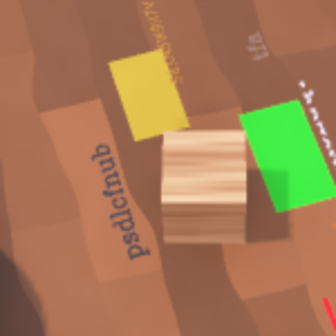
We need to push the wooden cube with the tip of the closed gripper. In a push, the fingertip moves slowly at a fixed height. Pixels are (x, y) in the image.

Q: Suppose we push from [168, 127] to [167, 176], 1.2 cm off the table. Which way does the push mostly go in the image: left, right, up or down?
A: down

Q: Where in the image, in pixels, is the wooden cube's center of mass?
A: [204, 187]

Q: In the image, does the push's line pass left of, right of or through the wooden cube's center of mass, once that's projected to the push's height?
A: Left of it

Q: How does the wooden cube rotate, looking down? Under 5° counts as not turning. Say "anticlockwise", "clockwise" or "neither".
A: anticlockwise
